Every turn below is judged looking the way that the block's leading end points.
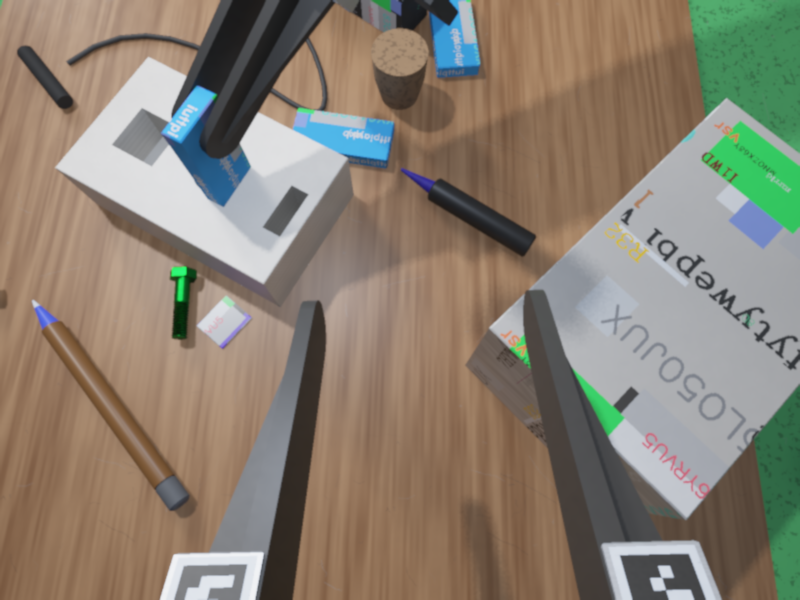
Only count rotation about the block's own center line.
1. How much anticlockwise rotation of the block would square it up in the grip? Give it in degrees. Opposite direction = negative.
-15
